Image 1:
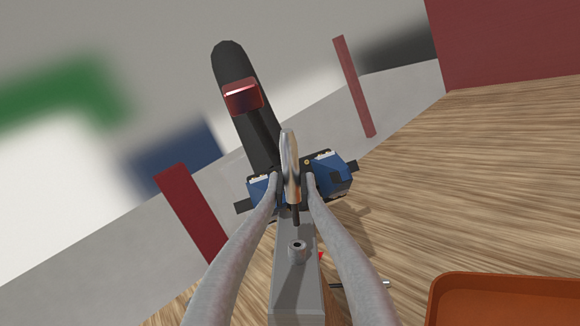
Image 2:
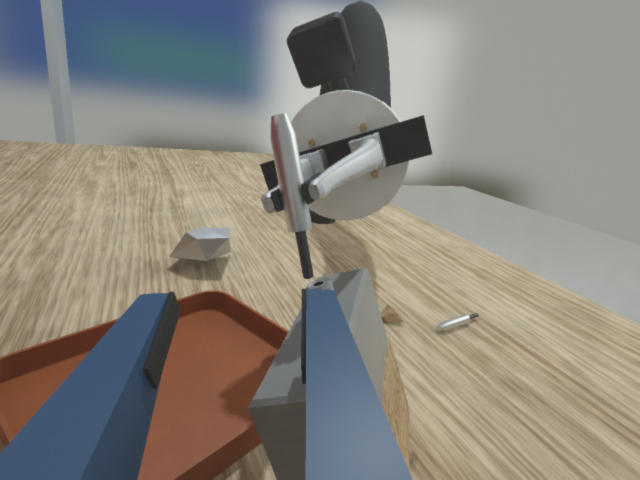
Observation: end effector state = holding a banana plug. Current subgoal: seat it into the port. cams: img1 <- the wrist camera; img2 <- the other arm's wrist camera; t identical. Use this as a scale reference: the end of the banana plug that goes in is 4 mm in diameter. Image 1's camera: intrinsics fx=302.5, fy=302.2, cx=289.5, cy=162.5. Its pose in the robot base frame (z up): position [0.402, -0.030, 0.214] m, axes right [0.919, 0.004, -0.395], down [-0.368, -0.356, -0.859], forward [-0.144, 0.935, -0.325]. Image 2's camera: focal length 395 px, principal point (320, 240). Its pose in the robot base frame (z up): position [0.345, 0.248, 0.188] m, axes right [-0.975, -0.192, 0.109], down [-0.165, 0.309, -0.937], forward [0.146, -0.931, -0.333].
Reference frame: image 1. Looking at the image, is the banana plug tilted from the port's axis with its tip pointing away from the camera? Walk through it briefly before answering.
If it were straight, the banana plug would be seen about 57° from end-on
It's seen about 50° from end-on
Its back end leans 57 - 50 = 7° towards the camera, so its tip points away from the camera
Answer: yes

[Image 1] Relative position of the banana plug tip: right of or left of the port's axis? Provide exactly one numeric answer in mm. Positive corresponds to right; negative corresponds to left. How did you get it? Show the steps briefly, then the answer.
Tip at (296, 225), port at (297, 244)
Gap along the axis ≈ 6.5 mm
Pushed straight in, it lands at (296, 234)
Its miss has a component of 0.7 px left
Scale that way ≈ 1.78 px/mm
Offset = 0.7 / 1.78 = 0.4 mm
Answer: -0.4

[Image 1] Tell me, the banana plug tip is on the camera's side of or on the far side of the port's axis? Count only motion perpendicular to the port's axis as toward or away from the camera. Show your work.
Image 1: tip at (296, 225), port at (297, 244)
Image 2: tip at (308, 278), port at (318, 283)
Let g be the gap along the axis, d the offset away from image 1's camera, and s the offset to the right in image 1
s ≈ -0.4 mm
In image 1 it looks 10.8 mm out along the axis: 0.81 g + 0.59 d = 10.8
In image 2 it looks 3.0 mm out along the axis: 0.94 g - 0.32 d + 0.11 s = 3.0
Solving: g = 6.5 mm, d = 9.4 mm
Answer: far side
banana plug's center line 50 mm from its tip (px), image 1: (288, 145)
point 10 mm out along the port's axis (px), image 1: (297, 229)
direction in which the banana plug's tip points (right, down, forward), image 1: [0.09, 0.88, 0.47]
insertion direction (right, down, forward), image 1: [0.00, 0.93, 0.36]
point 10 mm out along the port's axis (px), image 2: (311, 260)
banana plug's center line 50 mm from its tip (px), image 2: (283, 139)
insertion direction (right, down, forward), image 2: [0.29, 0.93, 0.24]
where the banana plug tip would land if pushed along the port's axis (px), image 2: (313, 293)

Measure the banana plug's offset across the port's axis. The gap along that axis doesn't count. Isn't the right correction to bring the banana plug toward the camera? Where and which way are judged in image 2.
No

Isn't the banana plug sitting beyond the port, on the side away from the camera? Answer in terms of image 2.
No

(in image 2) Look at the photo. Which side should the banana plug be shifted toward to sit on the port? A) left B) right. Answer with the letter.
B

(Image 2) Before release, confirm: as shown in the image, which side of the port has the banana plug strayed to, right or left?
Left

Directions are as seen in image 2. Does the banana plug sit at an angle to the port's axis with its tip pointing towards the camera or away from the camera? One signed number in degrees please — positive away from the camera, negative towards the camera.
-5

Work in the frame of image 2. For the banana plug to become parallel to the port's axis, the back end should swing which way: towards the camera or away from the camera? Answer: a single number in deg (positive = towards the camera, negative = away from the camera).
5
